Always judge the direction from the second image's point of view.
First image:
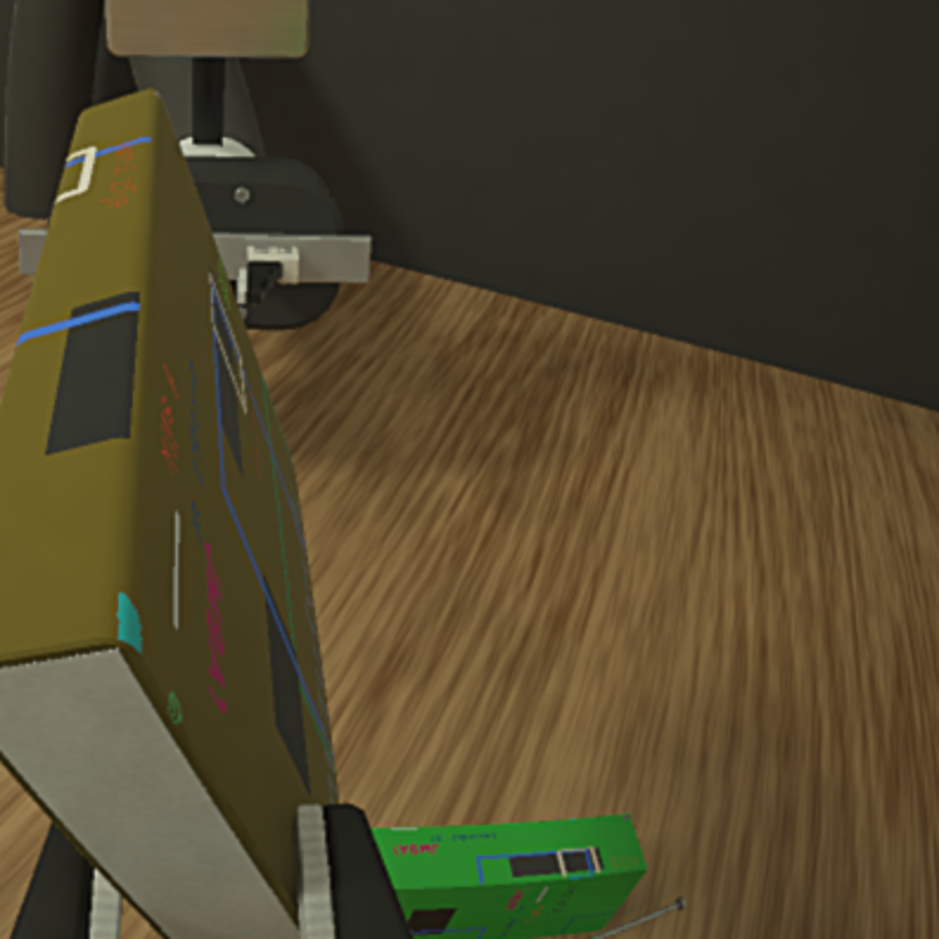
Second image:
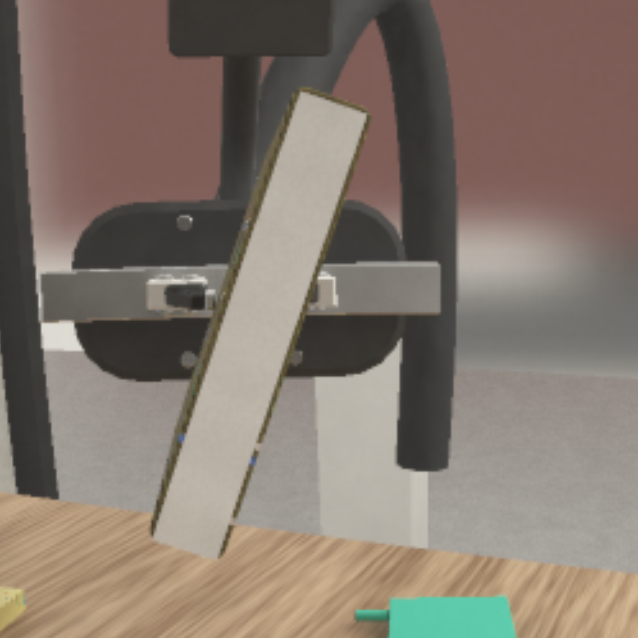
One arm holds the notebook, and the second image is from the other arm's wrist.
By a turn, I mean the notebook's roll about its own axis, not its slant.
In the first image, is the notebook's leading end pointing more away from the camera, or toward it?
Away
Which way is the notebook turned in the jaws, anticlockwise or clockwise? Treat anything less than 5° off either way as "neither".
Clockwise
